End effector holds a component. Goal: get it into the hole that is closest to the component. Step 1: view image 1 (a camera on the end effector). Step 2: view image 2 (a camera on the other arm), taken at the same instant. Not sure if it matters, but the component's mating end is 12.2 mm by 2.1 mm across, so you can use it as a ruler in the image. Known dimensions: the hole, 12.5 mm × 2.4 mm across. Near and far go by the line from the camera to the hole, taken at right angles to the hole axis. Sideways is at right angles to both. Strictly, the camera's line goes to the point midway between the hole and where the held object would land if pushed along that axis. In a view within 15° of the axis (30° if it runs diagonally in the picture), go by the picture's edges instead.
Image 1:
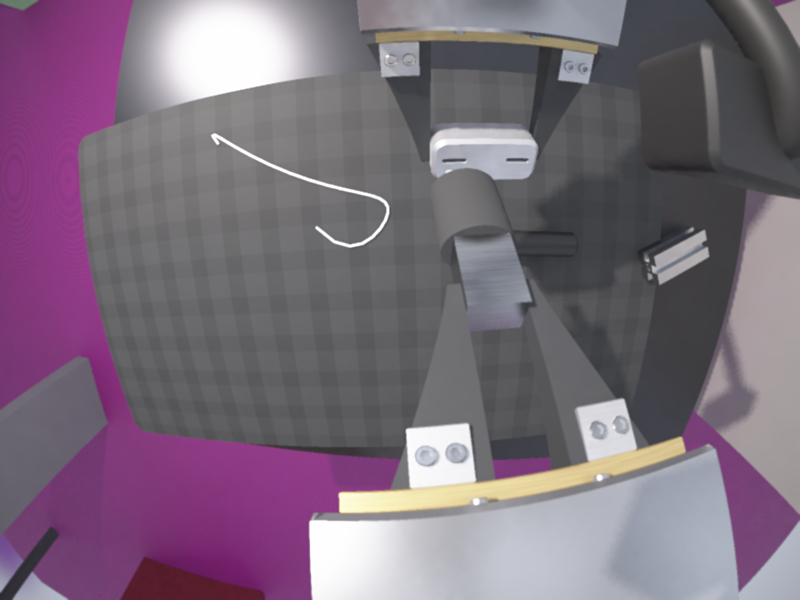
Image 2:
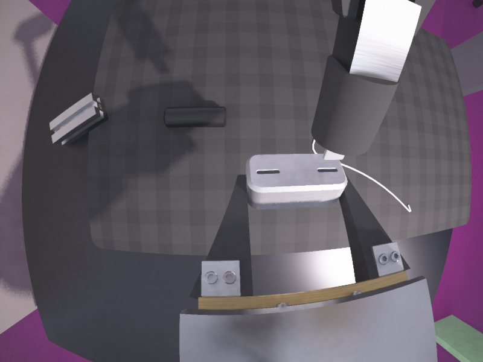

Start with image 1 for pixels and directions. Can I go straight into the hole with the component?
Yes. It's lined up and straight, so push it straight in.
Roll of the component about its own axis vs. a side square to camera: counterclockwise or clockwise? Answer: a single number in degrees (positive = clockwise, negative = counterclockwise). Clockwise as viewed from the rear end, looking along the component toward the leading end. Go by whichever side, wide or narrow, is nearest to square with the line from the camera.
+17
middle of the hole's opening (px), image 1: (454, 160)
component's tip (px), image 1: (457, 171)
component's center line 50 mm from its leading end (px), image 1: (478, 245)
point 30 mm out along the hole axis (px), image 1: (465, 197)
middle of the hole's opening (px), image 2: (327, 169)
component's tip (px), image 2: (332, 158)
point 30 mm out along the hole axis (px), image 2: (344, 128)
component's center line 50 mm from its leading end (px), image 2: (363, 72)
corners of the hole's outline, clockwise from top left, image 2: (317, 168), (336, 168), (338, 171), (318, 171)
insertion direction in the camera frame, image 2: [0.01, 0.61, 0.79]
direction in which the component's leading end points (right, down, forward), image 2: [0.01, 0.61, 0.79]
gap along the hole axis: 9.5 mm
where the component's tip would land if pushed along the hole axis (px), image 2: (327, 170)
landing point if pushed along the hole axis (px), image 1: (454, 160)
